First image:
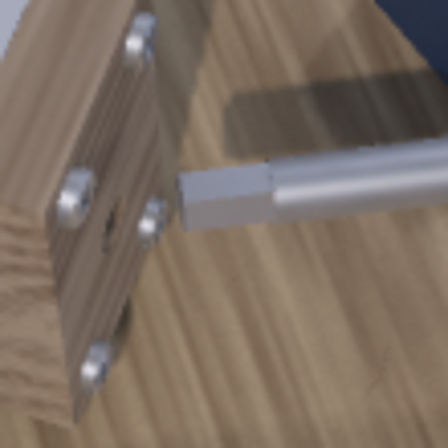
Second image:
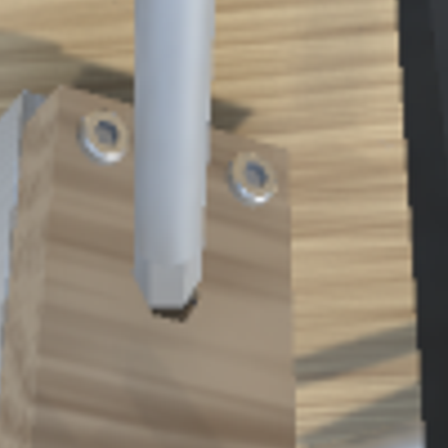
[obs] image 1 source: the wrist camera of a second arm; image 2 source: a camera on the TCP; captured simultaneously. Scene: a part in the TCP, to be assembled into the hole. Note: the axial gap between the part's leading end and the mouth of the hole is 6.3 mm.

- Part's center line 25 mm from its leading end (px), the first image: (411, 174)
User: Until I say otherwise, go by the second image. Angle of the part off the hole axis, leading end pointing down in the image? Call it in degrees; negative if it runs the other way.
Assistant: +18.7
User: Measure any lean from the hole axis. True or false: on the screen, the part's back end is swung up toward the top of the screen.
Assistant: True
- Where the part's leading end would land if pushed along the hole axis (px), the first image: (123, 187)
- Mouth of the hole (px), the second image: (169, 288)
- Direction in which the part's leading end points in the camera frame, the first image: [-0.99, 0.12, -0.02]
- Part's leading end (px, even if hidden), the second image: (167, 279)
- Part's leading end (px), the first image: (178, 203)
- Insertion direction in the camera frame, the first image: [-0.94, -0.25, 0.24]
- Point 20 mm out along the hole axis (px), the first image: (292, 277)
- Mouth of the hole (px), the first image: (113, 224)
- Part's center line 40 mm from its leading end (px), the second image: (173, 68)
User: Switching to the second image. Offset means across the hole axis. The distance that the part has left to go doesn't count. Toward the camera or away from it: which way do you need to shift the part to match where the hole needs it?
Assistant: Away
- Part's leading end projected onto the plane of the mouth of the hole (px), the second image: (140, 304)
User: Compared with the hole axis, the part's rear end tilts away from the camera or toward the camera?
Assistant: Toward
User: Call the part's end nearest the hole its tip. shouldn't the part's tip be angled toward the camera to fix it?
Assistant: yes
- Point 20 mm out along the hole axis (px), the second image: (257, 204)
